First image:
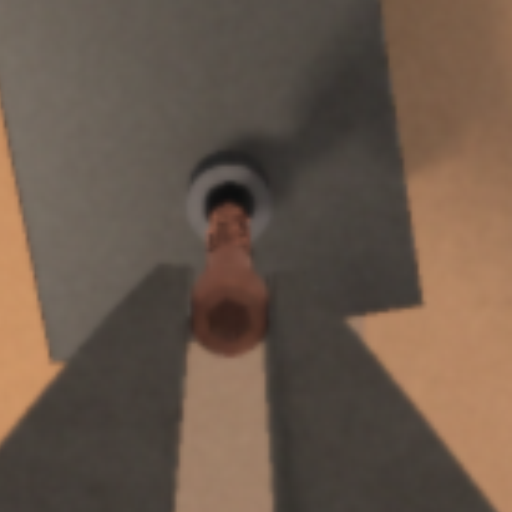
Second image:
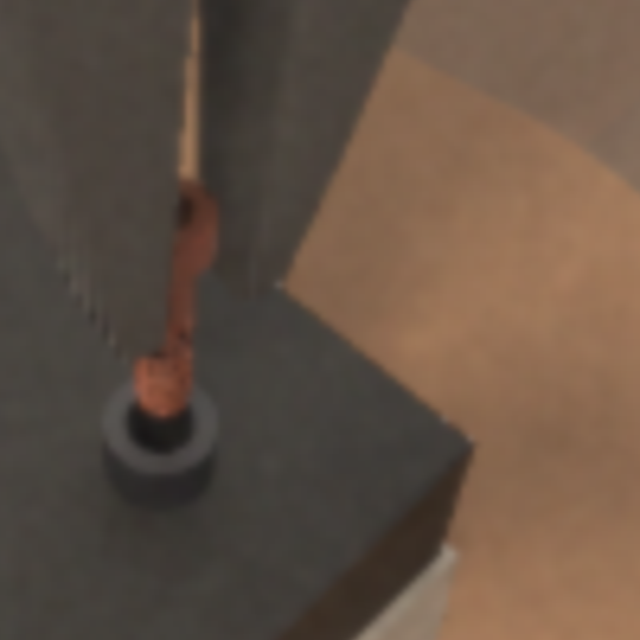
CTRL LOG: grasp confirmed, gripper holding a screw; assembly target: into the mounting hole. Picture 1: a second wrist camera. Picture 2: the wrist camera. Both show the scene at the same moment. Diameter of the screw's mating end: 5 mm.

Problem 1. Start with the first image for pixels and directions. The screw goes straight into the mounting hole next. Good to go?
Yes. It's lined up and straight, so push it straight in.
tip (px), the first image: [229, 224]
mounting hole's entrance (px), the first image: [229, 206]
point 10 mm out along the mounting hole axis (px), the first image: [229, 232]
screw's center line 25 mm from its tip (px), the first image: [229, 306]
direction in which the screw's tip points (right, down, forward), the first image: [0.00, -0.14, 0.99]
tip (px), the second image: [163, 391]
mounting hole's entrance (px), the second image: [160, 422]
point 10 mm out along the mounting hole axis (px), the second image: [162, 367]
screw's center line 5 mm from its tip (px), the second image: [164, 363]
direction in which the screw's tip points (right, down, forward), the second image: [0.00, 0.56, 0.83]
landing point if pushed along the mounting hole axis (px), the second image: [162, 425]
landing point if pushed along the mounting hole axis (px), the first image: [228, 208]
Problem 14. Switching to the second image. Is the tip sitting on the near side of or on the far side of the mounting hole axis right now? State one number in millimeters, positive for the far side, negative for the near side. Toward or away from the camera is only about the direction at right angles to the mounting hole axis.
-0.2
